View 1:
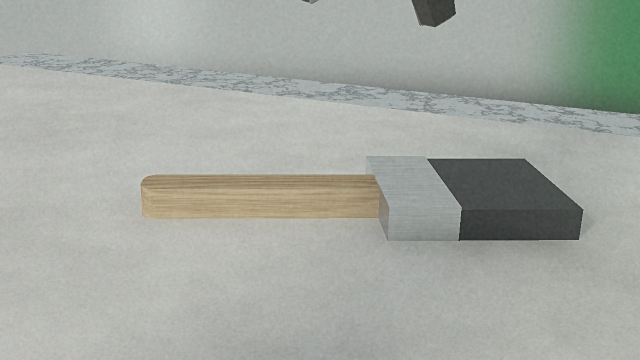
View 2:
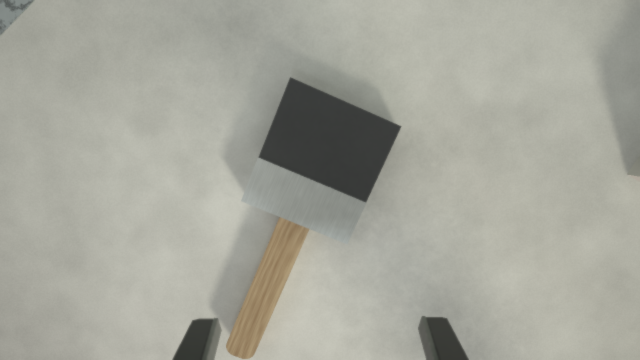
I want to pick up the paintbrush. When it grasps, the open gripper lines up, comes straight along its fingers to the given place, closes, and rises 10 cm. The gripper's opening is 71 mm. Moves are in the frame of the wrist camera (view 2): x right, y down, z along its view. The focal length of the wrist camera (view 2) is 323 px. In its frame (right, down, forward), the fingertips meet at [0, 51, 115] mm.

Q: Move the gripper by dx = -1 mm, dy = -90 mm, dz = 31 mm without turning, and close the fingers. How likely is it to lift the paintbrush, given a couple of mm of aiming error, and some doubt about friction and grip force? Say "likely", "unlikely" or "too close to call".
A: unlikely

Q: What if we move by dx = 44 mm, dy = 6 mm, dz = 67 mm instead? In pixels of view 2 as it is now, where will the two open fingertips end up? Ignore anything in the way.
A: [335, 281] and [461, 280]

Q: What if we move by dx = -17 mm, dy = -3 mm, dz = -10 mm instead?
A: [158, 328] and [377, 326]
